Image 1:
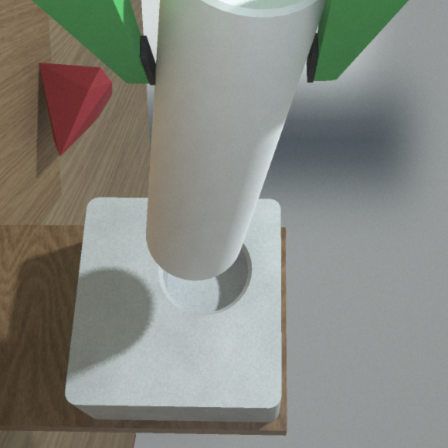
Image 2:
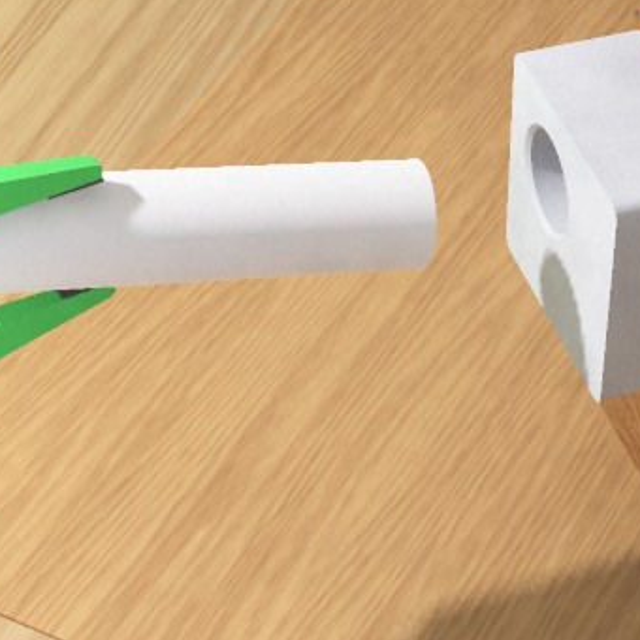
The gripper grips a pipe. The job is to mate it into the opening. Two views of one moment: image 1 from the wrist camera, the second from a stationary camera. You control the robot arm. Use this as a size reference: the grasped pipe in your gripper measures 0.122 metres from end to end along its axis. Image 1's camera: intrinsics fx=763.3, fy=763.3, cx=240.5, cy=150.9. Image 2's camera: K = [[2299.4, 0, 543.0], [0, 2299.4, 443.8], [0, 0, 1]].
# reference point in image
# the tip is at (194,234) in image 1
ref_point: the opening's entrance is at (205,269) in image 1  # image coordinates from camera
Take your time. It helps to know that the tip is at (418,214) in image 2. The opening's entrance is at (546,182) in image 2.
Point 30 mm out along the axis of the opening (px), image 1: (198,239)
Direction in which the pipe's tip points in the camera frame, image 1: [-0.13, 0.49, 0.86]
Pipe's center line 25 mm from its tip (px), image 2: (329,218)
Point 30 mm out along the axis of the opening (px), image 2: (442,204)
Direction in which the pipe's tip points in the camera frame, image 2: [0.93, -0.08, 0.36]
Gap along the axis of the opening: 37 mm
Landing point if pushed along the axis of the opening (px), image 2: (547,186)
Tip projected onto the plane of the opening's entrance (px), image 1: (203,271)

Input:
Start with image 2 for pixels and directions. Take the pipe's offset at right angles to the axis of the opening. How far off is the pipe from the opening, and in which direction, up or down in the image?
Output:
1 mm down

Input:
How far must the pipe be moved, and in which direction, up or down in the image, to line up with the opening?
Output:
1 mm up

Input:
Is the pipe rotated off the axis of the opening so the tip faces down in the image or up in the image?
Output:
Down

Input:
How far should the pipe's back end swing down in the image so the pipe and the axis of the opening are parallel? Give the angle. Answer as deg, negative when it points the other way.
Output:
+9

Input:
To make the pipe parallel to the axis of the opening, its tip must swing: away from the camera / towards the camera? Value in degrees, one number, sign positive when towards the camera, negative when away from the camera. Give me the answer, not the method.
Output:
+4

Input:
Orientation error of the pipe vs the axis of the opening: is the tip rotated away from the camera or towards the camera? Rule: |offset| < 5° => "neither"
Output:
neither

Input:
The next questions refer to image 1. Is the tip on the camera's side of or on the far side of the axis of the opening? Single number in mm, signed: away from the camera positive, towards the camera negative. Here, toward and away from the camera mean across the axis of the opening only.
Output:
-1

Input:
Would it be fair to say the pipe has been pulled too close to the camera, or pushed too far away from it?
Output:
pulled
